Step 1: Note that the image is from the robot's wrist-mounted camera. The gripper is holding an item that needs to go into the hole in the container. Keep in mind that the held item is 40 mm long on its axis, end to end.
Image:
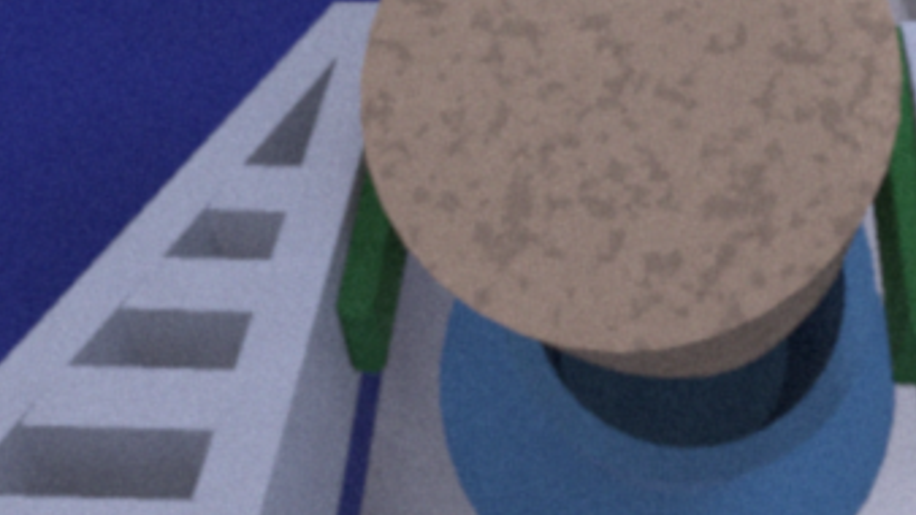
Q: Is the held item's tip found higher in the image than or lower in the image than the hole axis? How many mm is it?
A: higher, 2.8 mm
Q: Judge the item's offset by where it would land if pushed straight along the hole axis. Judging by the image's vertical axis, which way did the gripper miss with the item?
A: Up
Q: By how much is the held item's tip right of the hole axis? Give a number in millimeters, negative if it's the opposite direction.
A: 0.0
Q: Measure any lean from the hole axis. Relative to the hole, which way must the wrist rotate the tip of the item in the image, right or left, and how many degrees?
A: Left, 6 degrees
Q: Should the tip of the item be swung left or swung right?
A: It should be swung left.
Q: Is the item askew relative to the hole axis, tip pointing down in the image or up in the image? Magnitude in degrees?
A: up, 1°
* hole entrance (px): (689, 282)
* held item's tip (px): (689, 238)
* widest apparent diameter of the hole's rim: 318 px
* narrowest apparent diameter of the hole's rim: 313 px
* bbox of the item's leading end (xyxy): [558, 110, 823, 375]
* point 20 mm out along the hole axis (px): (701, 227)
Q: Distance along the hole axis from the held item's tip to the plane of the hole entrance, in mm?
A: Hard to tell when looking along the axis: roughly 0 to 8 mm. A look from the side would help.
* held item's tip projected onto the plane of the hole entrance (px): (688, 245)
